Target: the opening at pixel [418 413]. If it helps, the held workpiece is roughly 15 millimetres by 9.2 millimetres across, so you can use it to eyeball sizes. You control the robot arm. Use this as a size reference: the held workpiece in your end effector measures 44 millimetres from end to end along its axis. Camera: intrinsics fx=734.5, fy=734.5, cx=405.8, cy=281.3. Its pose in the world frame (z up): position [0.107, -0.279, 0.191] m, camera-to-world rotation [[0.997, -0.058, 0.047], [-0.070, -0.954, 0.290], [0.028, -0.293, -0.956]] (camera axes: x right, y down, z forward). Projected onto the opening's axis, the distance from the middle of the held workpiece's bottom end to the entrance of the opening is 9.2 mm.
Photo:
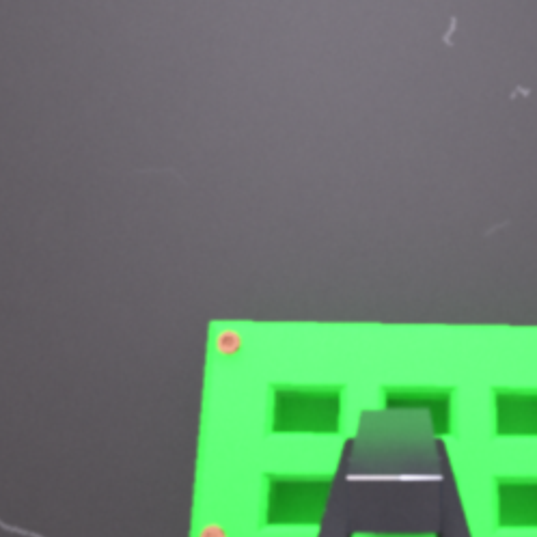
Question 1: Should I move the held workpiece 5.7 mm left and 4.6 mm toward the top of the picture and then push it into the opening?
No. That move goes the wrong way. Tilt the held workpiece's back end 21.4 deg toward the top of the picture, pivoting on its lower end. Move the held workpiece 5.7 mm right and 4.6 mm toward the top of the picture. Then slide it straight in.

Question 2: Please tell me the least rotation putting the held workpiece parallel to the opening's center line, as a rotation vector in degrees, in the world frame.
[-21, 2, 0]

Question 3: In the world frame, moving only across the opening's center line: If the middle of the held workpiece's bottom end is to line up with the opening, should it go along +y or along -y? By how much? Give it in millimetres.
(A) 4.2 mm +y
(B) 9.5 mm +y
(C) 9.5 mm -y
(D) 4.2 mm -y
A

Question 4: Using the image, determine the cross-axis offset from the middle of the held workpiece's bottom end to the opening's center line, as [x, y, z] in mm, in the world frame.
[6.0, 4.2, 0.0]

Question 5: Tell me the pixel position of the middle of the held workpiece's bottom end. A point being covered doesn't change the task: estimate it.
(394, 428)

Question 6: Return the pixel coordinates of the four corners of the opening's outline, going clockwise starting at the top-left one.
(385, 391), (451, 392), (452, 435), (384, 434)

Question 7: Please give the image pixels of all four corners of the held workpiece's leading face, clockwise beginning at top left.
(360, 408), (428, 408), (428, 449), (360, 449)

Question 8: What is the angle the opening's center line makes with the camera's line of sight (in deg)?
7.3 deg

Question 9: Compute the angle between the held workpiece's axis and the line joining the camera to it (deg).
15.7 deg

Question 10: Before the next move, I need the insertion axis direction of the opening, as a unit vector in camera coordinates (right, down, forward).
[-0.03, 0.29, 0.96]

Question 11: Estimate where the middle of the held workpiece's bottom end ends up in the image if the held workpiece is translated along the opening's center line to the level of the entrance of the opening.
(394, 433)
